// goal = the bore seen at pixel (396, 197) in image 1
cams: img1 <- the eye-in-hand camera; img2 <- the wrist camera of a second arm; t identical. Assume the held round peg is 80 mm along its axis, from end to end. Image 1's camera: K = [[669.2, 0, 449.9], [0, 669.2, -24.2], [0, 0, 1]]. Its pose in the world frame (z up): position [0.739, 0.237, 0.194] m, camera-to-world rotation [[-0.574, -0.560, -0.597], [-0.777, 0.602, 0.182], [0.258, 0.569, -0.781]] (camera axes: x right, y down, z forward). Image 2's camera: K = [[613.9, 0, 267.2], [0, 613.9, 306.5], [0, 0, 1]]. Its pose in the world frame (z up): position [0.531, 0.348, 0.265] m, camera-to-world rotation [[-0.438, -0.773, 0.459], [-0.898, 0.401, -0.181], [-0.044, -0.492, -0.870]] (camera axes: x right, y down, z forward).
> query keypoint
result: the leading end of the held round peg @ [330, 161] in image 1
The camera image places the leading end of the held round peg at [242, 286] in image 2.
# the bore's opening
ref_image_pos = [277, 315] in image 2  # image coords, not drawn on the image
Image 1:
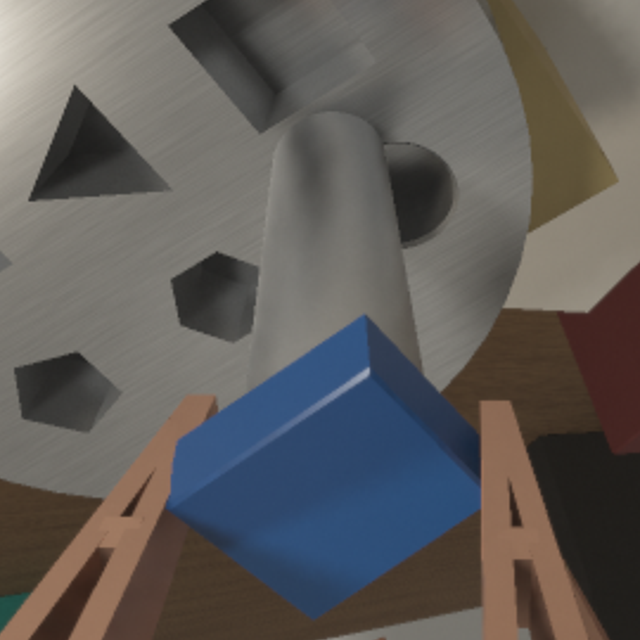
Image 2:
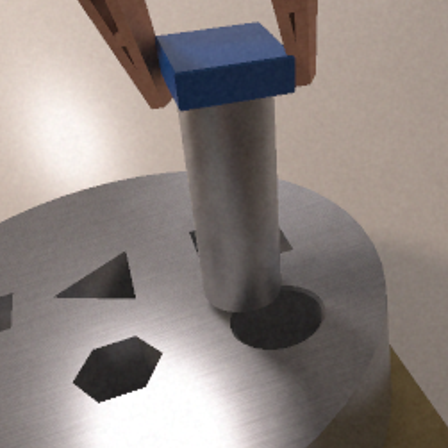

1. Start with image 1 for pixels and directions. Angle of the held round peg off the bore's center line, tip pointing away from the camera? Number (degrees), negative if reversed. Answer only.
1.4
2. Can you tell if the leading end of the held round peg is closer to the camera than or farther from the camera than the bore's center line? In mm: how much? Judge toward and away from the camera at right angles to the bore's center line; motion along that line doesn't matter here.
closer, 10 mm
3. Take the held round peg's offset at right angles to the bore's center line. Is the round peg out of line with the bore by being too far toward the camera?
Yes
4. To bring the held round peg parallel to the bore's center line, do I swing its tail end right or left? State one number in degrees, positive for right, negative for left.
-6.9
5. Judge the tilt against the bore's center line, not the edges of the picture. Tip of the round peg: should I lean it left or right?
Right.
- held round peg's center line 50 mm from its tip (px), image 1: [334, 324]
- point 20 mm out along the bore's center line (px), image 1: [394, 252]
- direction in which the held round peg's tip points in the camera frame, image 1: [-0.18, -0.28, 0.94]
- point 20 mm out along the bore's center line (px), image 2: [267, 265]
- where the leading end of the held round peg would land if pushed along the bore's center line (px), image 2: [243, 290]
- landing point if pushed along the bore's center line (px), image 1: [330, 157]
